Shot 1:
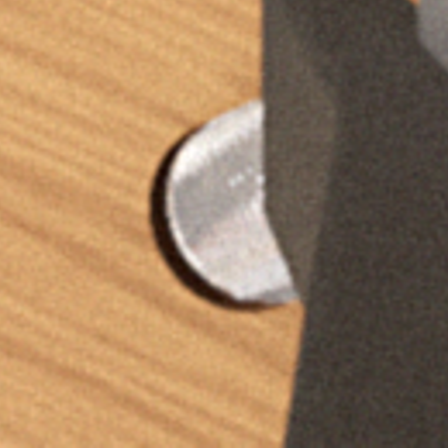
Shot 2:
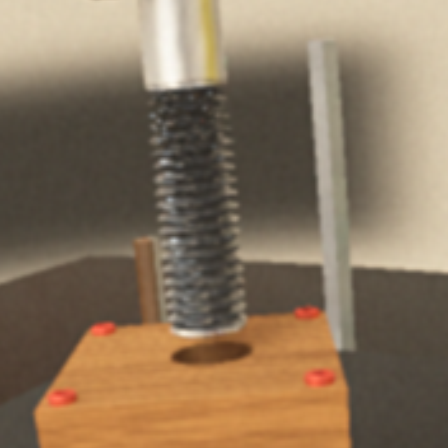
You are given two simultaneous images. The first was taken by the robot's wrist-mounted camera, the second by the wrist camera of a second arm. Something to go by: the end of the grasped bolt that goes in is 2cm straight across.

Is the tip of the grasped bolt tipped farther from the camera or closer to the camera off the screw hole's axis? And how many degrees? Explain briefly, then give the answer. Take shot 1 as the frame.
If it were straight, the grasped bolt would be seen about 16° from end-on
It's seen about 16° from end-on
Its tail end leans 16 - 16 = 0°
So: 0°
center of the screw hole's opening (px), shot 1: (238, 214)
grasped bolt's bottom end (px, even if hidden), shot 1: (252, 205)
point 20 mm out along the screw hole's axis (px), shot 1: (288, 202)
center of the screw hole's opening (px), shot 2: (211, 352)
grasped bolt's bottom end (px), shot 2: (208, 328)
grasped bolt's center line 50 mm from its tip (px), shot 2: (190, 129)
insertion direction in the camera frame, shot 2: [0.08, 0.92, 0.38]
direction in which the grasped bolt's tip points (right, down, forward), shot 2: [0.08, 0.92, 0.38]
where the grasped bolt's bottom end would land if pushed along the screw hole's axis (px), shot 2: (210, 352)
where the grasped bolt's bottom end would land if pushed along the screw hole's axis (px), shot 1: (237, 209)

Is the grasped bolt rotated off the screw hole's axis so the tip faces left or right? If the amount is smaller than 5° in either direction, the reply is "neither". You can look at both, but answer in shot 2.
neither
